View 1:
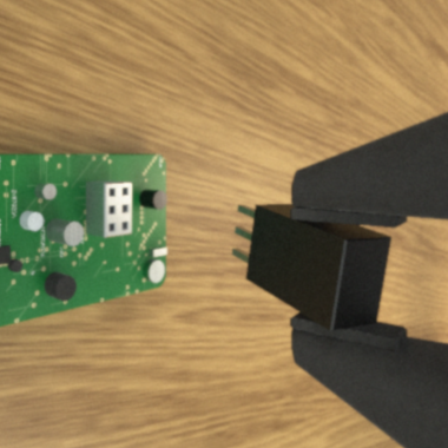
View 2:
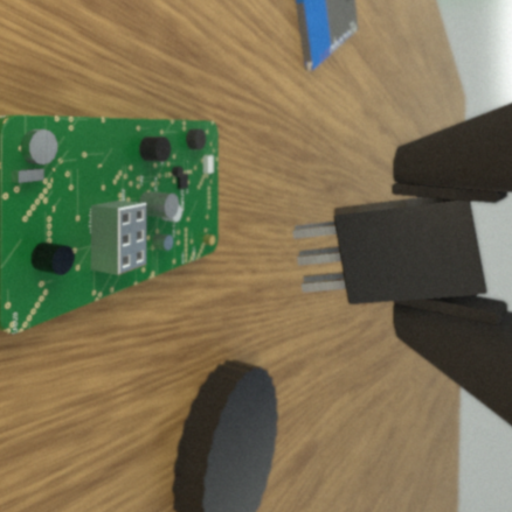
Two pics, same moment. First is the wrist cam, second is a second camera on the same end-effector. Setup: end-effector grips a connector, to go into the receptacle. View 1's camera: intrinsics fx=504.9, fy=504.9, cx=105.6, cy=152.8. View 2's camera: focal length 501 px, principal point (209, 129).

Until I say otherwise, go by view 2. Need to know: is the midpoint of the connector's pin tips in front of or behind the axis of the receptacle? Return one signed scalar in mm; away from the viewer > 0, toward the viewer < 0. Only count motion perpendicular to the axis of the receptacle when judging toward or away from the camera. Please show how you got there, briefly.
View 2: tip at (298, 257), receptacle at (133, 237)
View 1: tip at (246, 229), receptacle at (119, 209)
Let g be the gap along the axis, d the offset away from view 2's camera, and s the offset downward in view 2
s ≈ -0.8 mm
In view 2 it looks 32.4 mm out along the axis: 0.78 g + 0.63 d = 32.4
In view 1 it looks 29.5 mm out along the axis: 0.67 g - 0.74 d + 0.08 s = 29.5
Solving: g = 42.6 mm, d = -1.4 mm
Answer: -1.4

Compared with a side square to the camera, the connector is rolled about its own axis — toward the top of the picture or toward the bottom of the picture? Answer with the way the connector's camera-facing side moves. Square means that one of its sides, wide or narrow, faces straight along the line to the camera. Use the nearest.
Down

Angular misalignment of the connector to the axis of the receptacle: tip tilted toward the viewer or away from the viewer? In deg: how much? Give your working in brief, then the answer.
If it were straight, the connector would be seen about 70° from end-on
It's seen about 84° from end-on
Its back end leans 84 - 70 = 14° away from the viewer, so its tip points toward the viewer
Answer: 14 degrees toward
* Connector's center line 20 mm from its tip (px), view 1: (313, 260)
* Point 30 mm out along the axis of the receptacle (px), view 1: (200, 219)
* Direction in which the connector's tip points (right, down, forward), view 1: [-0.39, -0.16, 0.91]
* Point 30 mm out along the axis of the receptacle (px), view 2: (243, 253)
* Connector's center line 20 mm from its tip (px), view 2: (405, 246)
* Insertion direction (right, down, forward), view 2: [-0.85, 0.00, 0.52]
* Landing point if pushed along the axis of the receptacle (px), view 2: (130, 234)
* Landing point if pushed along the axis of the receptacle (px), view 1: (121, 212)
